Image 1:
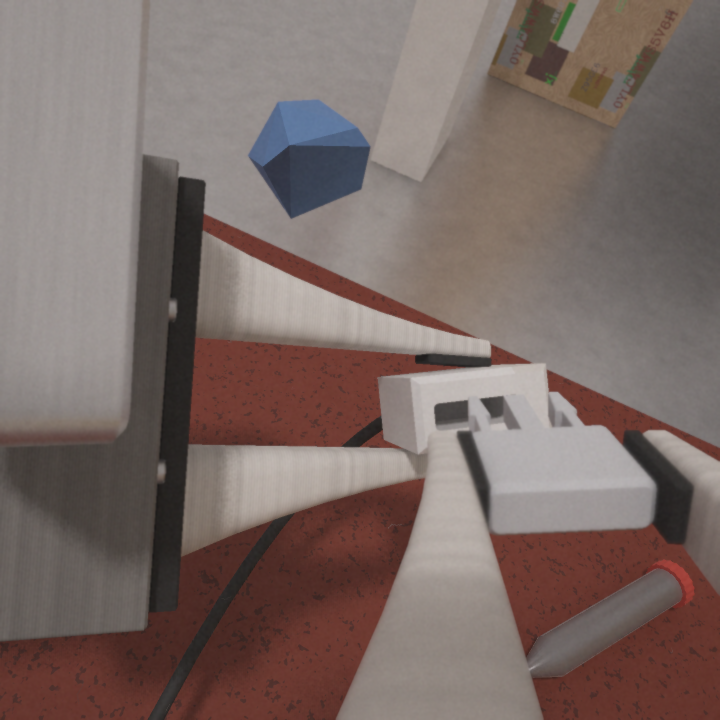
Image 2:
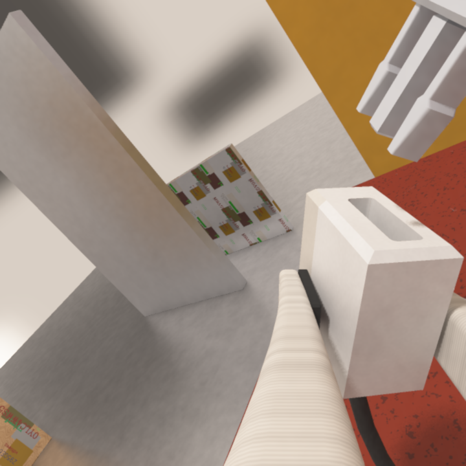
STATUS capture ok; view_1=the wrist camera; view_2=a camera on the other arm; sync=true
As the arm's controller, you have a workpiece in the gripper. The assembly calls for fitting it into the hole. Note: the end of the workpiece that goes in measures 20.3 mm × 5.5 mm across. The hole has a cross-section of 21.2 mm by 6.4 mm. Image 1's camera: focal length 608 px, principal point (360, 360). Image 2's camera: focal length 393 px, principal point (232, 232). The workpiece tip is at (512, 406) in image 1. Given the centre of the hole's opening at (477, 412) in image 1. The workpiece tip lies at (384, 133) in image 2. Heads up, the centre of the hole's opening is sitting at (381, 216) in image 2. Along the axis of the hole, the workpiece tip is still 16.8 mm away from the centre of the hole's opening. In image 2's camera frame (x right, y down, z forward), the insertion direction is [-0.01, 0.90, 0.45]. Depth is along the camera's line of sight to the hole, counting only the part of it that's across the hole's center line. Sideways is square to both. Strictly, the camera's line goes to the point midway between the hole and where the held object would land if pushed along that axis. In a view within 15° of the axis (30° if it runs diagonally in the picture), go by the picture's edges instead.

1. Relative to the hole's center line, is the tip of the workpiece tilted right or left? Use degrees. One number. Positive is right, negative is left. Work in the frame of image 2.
-22.5

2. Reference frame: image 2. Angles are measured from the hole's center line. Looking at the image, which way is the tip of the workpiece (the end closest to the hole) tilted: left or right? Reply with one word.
left

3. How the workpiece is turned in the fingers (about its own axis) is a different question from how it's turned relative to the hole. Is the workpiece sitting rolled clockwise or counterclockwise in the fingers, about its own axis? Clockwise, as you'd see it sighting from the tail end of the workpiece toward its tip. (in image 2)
counterclockwise

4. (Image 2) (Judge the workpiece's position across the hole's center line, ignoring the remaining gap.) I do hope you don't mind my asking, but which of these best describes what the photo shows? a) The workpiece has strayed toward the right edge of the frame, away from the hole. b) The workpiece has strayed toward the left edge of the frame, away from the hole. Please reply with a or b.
b

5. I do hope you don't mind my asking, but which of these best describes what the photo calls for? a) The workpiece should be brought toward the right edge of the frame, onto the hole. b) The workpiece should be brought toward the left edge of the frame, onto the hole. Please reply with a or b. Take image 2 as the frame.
a

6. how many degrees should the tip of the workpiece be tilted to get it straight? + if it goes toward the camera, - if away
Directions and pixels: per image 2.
+4.9°

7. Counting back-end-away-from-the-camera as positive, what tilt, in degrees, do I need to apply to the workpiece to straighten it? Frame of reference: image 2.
4.9 degrees

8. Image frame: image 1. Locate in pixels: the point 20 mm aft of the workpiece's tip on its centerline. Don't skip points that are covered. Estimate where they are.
(536, 449)

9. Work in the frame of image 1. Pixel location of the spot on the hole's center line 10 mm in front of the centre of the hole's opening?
(496, 415)

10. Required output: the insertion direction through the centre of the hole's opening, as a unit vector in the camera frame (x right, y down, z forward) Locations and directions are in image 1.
[-0.21, 0.02, 0.98]

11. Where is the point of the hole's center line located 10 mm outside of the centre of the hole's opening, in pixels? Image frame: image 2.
(390, 169)

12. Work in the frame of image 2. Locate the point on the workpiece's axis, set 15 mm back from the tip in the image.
(436, 52)

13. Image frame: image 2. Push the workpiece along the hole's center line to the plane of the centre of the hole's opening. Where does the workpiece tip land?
(369, 215)

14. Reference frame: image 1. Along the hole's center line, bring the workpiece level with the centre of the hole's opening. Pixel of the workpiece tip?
(480, 402)

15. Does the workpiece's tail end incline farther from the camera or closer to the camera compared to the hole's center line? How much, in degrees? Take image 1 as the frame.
11.1° closer

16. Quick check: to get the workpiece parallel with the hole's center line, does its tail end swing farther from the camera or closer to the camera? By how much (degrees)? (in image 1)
11.1° farther
